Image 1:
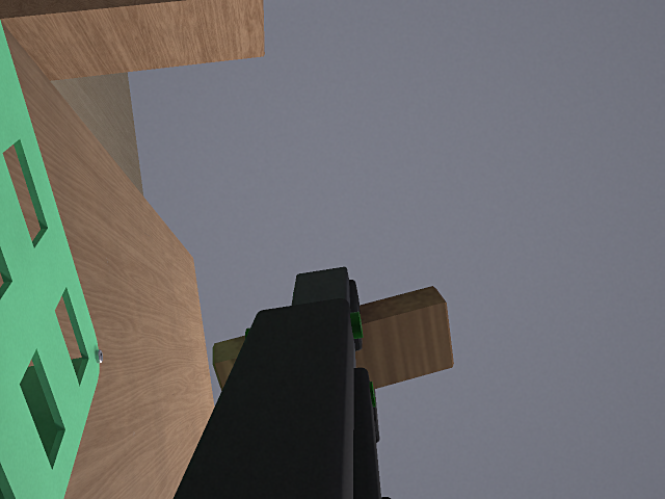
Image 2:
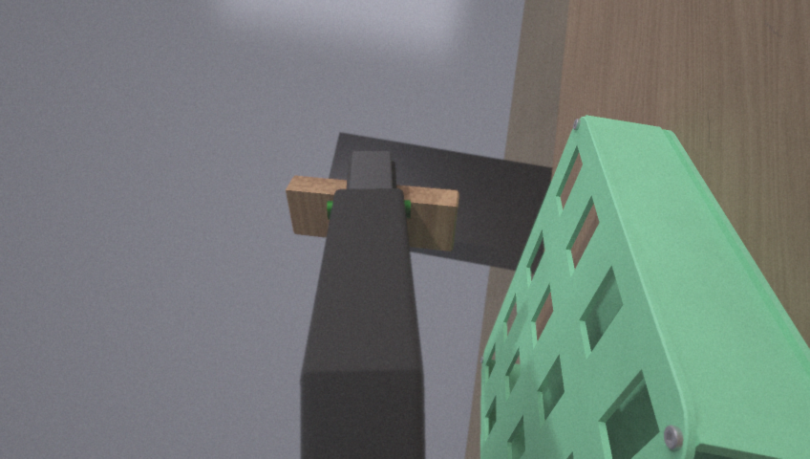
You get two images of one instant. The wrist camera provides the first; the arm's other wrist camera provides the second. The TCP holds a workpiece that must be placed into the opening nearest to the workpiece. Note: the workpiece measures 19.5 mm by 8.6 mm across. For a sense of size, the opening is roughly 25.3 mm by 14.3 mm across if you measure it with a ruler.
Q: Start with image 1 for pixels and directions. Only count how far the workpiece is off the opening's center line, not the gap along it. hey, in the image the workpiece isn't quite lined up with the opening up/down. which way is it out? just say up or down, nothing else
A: down
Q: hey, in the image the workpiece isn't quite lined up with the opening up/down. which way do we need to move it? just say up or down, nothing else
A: up
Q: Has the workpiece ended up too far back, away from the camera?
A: No
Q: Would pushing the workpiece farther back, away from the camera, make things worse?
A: No
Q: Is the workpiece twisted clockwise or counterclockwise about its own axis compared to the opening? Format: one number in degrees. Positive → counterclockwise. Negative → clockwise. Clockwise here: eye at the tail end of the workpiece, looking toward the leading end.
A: 0
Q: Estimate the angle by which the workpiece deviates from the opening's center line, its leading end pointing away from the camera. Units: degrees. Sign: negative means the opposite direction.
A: +3
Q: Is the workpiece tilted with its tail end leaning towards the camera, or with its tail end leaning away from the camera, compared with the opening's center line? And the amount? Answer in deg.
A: Towards, 3 deg
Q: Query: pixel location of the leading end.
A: (222, 386)
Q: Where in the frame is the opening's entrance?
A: (44, 408)
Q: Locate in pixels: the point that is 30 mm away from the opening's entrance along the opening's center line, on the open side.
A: (171, 385)
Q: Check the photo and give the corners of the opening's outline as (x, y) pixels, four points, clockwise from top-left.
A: (36, 348), (65, 429), (52, 470), (19, 384)
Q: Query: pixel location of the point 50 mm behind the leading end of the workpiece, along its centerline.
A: (418, 333)
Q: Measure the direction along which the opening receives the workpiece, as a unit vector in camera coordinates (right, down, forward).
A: [-0.98, 0.16, -0.13]
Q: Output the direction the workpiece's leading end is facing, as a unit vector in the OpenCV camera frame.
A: [-0.97, 0.24, -0.09]
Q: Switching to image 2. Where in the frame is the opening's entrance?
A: (581, 236)
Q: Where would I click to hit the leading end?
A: (456, 221)
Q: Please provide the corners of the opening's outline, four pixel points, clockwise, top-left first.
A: (591, 194), (599, 222), (570, 277), (565, 249)
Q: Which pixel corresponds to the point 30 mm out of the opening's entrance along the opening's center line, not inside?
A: (492, 221)
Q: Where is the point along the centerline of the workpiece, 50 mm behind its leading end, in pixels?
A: (312, 207)
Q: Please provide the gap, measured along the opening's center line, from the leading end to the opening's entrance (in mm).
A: 43 mm
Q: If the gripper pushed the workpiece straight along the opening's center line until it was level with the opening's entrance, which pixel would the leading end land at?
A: (582, 244)
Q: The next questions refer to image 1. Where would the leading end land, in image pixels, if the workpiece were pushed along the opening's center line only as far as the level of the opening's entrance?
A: (40, 419)
